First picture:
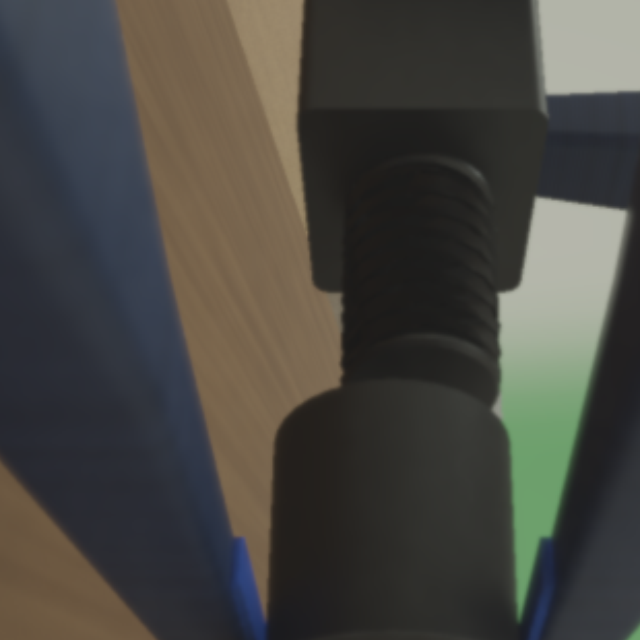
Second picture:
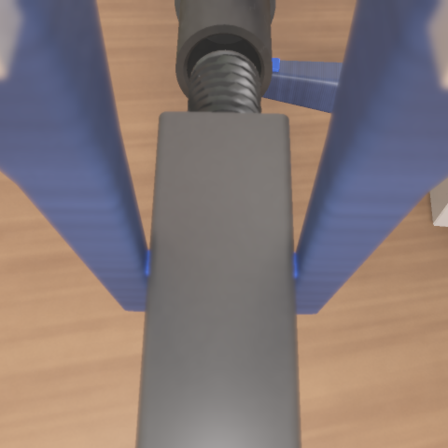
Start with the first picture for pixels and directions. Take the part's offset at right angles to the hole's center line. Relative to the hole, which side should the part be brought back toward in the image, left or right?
Left
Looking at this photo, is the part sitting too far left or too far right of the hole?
It's sitting too far right.
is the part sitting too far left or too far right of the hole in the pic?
too far right
